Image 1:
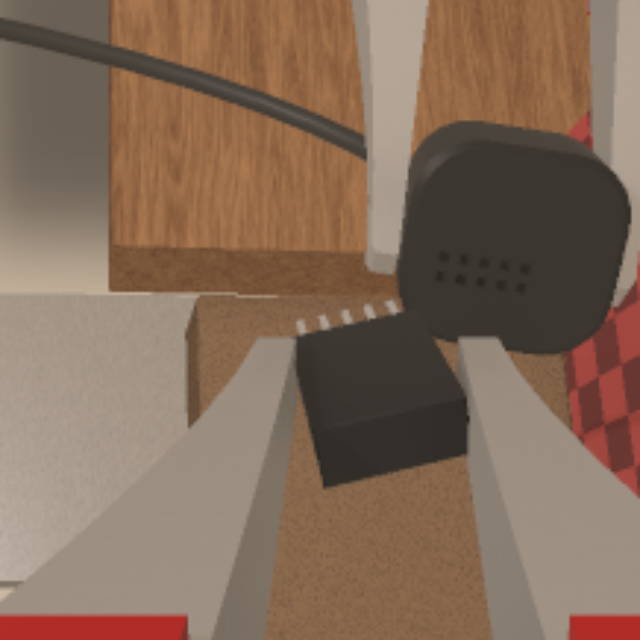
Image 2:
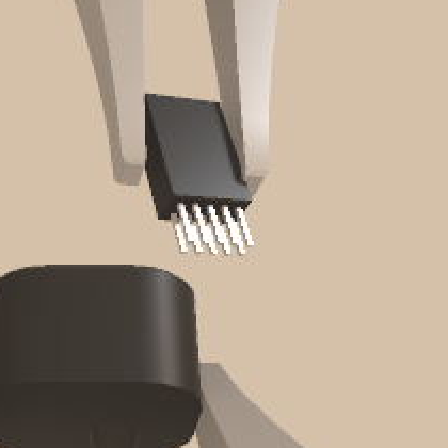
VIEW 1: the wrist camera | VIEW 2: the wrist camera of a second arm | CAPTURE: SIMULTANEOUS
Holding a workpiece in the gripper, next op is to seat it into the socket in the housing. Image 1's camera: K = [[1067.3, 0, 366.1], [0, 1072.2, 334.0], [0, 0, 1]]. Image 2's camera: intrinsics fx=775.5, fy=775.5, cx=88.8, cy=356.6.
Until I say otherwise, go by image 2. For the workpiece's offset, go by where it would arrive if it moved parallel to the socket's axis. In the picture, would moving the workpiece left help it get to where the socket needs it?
Yes
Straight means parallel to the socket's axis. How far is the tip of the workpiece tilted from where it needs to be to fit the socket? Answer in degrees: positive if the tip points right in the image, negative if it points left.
+10°
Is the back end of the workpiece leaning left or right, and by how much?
Left, 10°
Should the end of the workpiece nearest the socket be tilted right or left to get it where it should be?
left
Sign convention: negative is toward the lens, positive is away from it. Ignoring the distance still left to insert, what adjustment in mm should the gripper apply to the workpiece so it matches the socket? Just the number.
-5.6
